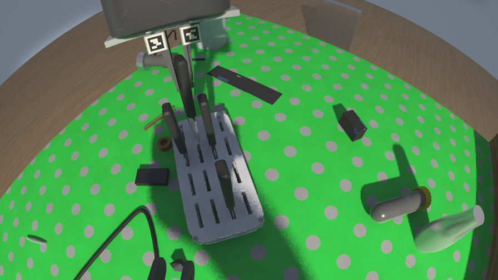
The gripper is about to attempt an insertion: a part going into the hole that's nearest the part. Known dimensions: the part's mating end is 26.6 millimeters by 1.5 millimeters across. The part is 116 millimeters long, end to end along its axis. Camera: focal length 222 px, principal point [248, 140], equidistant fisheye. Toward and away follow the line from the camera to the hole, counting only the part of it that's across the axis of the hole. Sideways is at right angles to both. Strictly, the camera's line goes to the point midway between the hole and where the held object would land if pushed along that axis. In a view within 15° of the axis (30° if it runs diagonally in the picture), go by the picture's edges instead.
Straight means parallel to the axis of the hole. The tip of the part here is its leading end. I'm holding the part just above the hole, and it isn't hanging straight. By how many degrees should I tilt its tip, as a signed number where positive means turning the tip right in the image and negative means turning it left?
3°
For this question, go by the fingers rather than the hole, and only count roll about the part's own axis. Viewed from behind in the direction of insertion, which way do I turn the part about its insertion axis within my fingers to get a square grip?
Clockwise
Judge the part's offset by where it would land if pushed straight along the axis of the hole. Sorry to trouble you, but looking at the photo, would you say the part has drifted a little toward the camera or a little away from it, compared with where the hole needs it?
away
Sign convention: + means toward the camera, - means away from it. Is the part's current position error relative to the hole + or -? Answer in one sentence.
The error is -.
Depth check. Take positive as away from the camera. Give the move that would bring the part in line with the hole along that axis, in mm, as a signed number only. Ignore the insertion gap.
-11.8
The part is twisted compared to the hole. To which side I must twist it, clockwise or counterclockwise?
Clockwise
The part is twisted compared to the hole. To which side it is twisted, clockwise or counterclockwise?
Counterclockwise
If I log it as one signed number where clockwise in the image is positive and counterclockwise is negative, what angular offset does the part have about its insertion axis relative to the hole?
-14°
